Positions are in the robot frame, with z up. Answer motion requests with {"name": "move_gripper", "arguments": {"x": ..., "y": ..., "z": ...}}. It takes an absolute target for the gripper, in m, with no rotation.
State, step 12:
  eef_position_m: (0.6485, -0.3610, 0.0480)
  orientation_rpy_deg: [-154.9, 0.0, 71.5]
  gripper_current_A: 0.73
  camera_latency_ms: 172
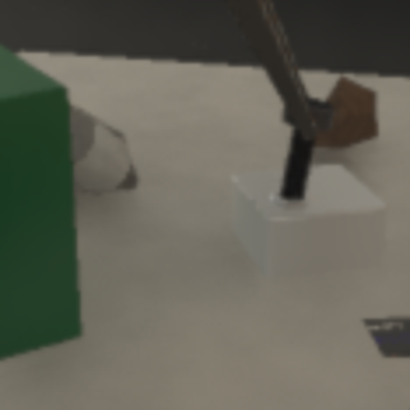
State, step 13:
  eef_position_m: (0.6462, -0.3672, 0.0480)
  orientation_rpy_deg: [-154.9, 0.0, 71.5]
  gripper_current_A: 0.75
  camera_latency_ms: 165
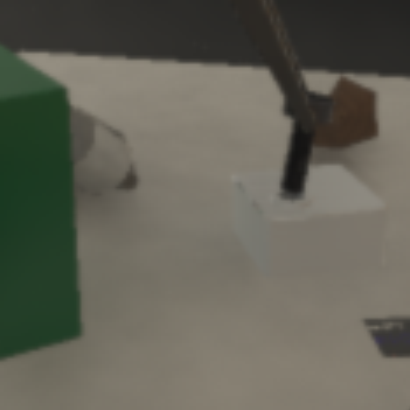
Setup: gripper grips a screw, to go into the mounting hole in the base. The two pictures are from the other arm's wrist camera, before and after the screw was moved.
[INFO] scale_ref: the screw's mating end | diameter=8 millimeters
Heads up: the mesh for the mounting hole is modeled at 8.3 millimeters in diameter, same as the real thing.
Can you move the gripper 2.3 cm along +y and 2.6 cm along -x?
{"name": "move_gripper", "arguments": {"x": 0.6202, "y": -0.3442, "z": 0.0480}}
